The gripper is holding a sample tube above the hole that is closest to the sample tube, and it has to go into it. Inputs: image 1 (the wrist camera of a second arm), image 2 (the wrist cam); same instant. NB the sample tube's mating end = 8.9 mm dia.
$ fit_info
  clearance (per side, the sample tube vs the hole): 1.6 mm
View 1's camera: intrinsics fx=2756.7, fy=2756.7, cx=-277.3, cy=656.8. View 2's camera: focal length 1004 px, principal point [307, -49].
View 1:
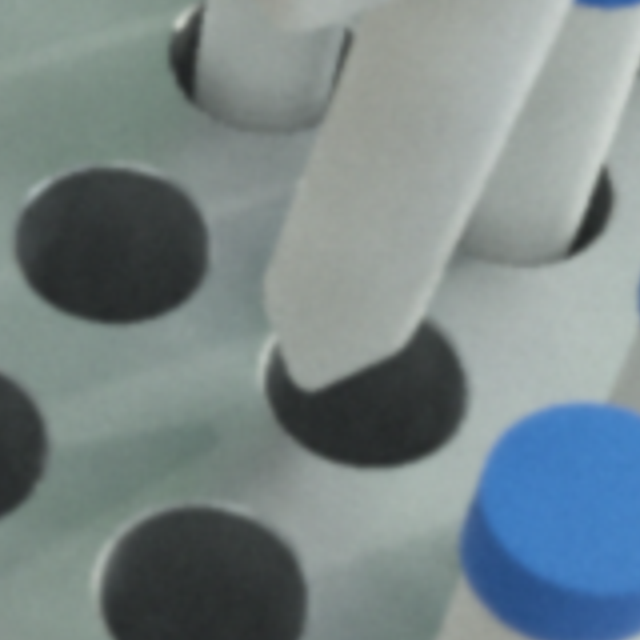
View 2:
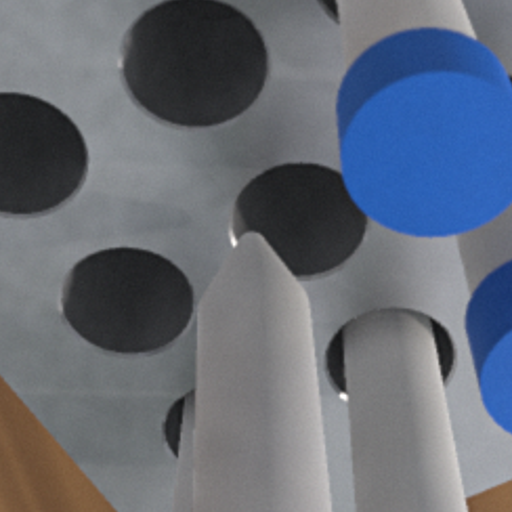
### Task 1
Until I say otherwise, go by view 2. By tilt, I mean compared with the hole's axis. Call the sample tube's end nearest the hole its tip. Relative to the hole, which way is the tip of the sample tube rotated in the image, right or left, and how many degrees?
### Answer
Left, 3 degrees
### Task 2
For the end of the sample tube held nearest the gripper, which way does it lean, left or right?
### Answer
right
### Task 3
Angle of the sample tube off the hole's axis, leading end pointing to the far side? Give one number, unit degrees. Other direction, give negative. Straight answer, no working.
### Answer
-4
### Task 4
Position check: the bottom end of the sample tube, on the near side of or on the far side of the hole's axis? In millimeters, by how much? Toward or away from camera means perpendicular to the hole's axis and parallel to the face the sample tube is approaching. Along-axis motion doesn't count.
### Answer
0.3 mm to the near side
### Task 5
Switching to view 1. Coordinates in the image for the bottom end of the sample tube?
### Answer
[308, 373]
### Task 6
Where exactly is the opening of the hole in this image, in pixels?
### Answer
[365, 380]
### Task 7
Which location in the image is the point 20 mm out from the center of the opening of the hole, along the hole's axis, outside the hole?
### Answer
[425, 171]
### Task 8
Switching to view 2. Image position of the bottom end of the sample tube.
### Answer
[251, 242]
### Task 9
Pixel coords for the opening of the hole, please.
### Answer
[299, 223]
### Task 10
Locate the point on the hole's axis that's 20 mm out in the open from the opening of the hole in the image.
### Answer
[303, 397]
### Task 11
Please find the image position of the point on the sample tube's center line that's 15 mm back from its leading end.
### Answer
[256, 383]
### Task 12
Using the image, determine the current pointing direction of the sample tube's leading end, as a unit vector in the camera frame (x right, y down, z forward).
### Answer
[-0.08, -0.43, 0.90]
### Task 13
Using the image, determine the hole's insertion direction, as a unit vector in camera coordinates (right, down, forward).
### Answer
[-0.02, -0.36, 0.93]
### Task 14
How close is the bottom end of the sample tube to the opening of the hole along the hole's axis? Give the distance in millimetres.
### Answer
3.0 mm
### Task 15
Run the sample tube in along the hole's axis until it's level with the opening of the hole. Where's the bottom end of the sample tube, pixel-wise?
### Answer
[252, 220]
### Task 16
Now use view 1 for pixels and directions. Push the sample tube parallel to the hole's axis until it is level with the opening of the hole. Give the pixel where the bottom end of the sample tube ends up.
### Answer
[301, 402]
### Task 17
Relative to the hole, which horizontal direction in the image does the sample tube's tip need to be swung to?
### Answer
Right
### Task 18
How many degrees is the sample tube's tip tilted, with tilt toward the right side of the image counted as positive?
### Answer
-5°
